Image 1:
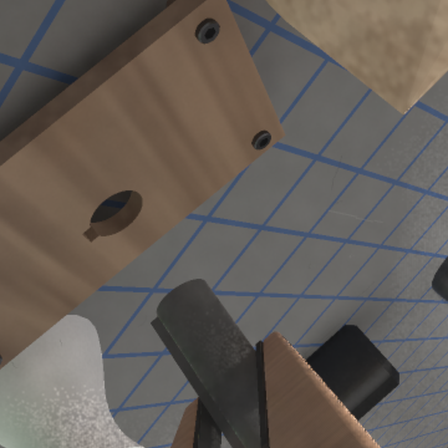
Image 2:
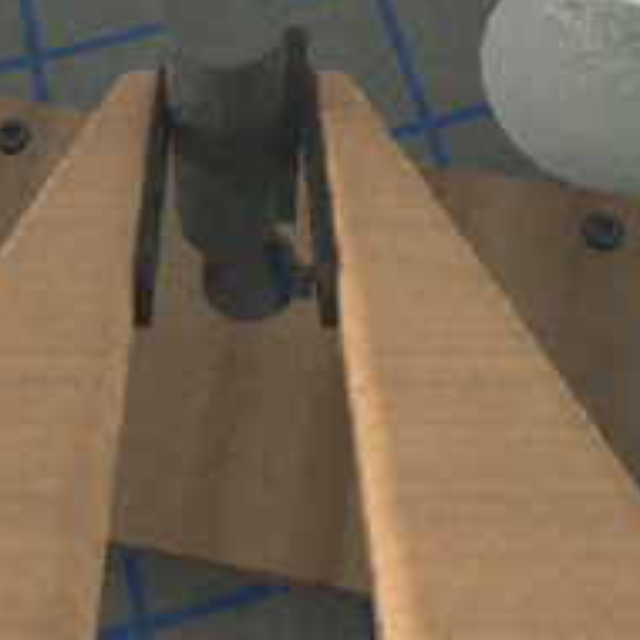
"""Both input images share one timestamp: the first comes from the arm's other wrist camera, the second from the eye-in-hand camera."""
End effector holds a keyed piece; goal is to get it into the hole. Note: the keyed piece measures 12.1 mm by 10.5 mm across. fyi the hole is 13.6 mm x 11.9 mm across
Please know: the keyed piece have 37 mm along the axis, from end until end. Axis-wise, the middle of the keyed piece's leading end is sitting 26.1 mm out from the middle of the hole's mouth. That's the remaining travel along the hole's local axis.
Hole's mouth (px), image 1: [116, 213]
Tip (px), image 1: [182, 298]
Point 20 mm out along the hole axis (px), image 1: [171, 283]
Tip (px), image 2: [227, 211]
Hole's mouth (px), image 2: [250, 272]
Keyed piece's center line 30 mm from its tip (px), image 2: [225, 54]
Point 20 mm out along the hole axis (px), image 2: [240, 197]
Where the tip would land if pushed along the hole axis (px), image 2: [241, 309]
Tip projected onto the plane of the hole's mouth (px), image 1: [107, 203]
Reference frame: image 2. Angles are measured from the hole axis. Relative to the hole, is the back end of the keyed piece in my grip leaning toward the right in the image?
Yes
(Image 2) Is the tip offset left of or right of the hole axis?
Left
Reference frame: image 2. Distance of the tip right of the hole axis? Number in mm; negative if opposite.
-1.5
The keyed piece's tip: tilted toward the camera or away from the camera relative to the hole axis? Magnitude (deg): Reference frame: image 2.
Toward, 0.8°
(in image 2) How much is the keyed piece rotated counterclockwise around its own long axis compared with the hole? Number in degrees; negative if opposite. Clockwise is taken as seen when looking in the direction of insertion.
11.6
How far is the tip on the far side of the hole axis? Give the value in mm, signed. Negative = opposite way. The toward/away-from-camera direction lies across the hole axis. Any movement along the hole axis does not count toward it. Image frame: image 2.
-4.2
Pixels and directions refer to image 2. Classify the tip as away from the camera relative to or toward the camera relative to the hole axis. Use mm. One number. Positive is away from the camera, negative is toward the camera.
-4.2
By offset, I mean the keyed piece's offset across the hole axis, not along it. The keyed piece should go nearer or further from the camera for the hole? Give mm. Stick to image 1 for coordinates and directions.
Further, 4.5 mm.
